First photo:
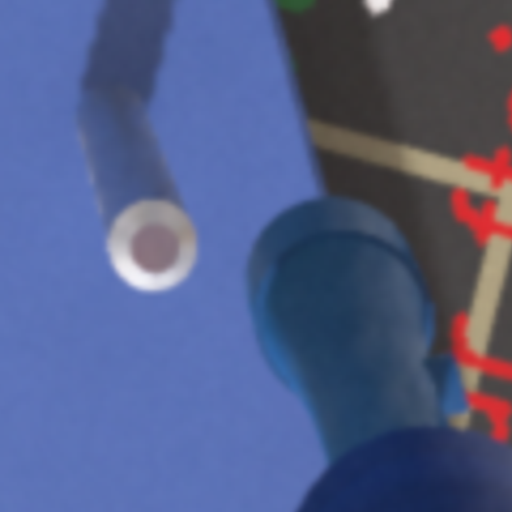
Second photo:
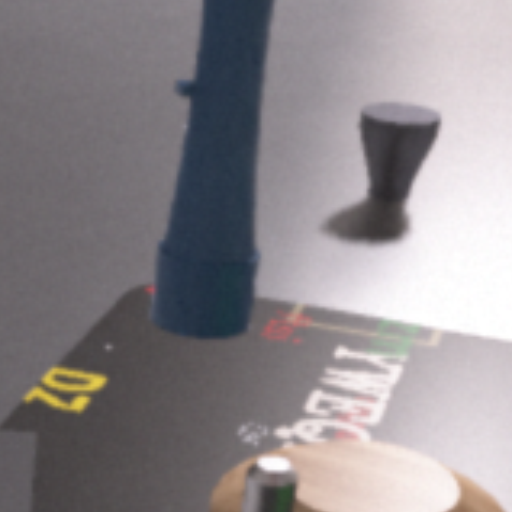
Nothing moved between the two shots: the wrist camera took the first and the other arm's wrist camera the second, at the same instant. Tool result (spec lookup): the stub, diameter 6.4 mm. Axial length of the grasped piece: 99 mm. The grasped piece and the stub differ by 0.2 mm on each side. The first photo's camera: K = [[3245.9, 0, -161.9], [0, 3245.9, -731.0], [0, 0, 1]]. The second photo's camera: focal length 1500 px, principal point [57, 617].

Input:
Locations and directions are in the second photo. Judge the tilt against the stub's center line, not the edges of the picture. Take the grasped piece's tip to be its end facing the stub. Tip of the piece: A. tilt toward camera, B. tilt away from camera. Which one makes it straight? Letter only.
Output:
B
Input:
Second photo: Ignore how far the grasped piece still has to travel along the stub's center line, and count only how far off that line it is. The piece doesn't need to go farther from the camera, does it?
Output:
Yes, it does.
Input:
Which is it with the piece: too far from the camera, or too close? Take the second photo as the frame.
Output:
Too close to the camera, 2.2 mm.
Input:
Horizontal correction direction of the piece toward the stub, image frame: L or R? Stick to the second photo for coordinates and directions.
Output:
R
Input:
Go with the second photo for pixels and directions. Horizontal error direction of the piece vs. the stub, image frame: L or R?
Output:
L
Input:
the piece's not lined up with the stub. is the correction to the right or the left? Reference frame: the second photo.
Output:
to the right
